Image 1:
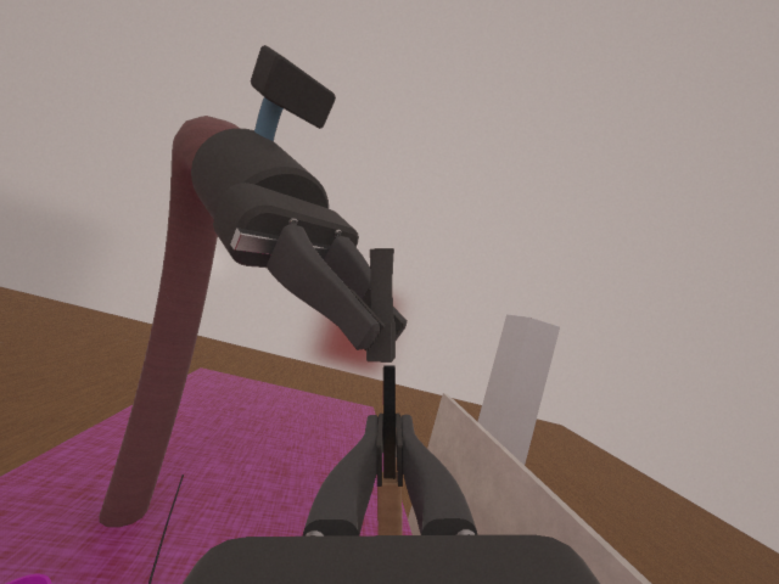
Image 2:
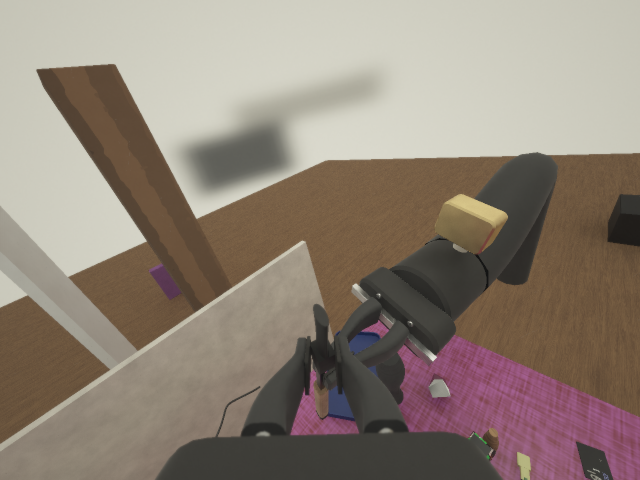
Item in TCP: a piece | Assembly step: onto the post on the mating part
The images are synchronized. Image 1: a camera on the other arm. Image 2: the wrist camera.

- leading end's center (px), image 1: (381, 360)
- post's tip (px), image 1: (389, 365)
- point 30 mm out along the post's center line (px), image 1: (389, 305)
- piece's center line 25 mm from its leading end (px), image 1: (381, 309)
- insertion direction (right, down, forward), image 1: [0.00, 1.00, -0.02]
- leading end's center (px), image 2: (322, 361)
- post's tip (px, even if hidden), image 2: (319, 357)
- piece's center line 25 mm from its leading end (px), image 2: (322, 343)
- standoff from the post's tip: 3 mm
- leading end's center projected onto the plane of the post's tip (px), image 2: (322, 363)
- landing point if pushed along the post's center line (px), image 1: (381, 365)

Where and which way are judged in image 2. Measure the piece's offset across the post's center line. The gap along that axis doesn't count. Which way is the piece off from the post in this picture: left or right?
right

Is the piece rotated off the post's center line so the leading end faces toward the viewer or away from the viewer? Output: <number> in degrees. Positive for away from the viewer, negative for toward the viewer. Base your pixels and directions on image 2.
-0.1

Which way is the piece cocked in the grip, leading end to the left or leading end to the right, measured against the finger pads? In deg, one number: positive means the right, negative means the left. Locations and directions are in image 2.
0.4

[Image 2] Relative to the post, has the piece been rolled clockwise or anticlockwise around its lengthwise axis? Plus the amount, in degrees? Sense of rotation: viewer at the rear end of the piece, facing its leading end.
9.2 degrees clockwise

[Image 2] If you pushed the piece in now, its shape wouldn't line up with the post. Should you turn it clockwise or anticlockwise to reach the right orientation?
Turn it anticlockwise.

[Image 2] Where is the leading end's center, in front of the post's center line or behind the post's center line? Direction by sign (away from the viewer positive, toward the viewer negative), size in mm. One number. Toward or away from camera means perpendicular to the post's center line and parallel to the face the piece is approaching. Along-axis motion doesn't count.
-3

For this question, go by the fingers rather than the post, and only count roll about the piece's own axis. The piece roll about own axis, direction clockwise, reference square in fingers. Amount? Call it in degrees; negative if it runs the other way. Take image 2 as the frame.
-24.7

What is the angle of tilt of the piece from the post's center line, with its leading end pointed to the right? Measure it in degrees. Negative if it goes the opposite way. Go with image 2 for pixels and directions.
0.4
